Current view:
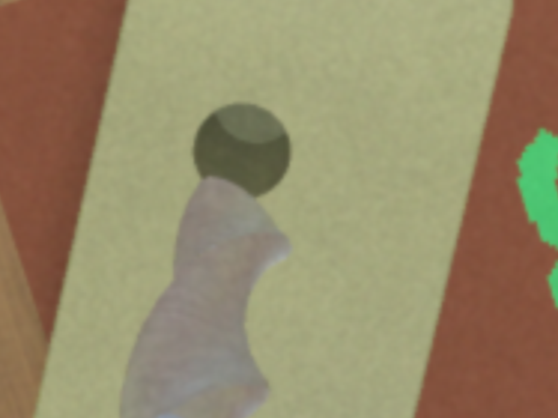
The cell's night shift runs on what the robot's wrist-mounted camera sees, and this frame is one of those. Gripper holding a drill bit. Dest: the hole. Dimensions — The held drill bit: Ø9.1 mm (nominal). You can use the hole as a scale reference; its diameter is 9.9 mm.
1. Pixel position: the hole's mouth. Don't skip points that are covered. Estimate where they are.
[242, 151]
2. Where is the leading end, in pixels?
[240, 219]
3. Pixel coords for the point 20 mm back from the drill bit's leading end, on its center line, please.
[212, 328]
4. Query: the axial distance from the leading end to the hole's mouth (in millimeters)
25.8 mm
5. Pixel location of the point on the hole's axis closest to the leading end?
[212, 252]
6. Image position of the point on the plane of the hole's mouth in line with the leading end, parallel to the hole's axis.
[265, 123]
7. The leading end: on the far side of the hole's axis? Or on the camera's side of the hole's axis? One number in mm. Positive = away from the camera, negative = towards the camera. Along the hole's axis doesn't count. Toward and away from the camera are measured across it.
-3.3
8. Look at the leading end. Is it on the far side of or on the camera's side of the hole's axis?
Camera's side
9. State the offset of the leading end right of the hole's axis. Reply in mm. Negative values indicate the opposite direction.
1.5
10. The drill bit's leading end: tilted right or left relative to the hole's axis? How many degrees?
0°
